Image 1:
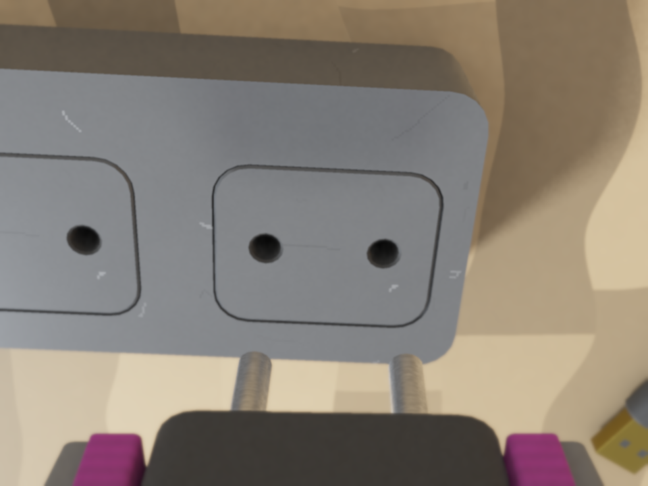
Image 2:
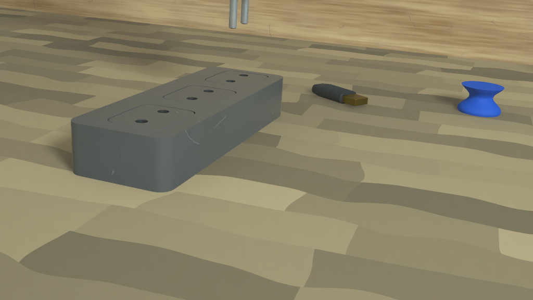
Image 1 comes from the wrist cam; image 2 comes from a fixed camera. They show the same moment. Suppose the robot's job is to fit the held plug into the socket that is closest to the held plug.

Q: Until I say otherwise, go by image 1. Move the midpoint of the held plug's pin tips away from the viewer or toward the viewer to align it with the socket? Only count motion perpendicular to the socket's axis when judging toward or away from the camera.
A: Away

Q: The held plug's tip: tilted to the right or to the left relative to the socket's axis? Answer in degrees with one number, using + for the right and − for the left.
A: 1.5

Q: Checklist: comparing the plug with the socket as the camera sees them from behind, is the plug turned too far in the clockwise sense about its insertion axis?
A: No

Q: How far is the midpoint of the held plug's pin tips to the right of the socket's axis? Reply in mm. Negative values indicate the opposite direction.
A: 0.6

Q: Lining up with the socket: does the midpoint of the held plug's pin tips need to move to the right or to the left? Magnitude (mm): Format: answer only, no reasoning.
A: Left, 0.6 mm

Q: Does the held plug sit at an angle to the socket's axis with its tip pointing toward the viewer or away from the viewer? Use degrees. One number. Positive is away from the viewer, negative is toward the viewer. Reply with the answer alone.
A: -0.6

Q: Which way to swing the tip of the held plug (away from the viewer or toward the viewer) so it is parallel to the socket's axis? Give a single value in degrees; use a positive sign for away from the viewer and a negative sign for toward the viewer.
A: 0.6
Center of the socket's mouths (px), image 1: x=325, y=251
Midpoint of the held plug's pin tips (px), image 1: x=330, y=363
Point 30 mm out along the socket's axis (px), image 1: x=325, y=368
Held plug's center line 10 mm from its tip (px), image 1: x=328, y=418
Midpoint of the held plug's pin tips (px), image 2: x=238, y=25
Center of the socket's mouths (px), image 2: x=237, y=78
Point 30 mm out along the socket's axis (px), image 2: x=239, y=26
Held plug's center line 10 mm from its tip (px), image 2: x=239, y=8
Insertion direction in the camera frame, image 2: [-0.06, 0.95, 0.32]
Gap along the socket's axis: 30.2 mm
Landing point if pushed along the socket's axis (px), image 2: x=236, y=77
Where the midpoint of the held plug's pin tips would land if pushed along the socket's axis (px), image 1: x=328, y=246
